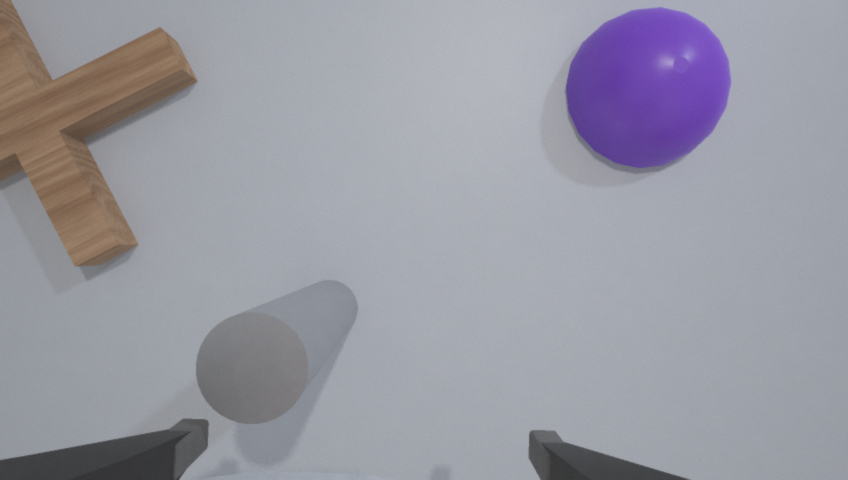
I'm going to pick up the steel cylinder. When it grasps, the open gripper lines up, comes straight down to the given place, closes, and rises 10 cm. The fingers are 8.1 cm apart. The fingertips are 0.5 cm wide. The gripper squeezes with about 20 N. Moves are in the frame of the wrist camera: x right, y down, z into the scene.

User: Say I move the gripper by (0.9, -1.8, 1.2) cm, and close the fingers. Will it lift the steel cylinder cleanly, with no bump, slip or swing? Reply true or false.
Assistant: false

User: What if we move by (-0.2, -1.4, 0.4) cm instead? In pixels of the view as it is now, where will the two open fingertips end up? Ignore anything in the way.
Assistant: (206, 373) and (517, 384)

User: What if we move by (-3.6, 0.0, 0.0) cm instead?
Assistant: (65, 433) and (386, 443)

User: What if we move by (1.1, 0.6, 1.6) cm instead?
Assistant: (271, 436) and (557, 445)

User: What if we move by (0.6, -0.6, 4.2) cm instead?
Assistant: (277, 369) and (520, 377)
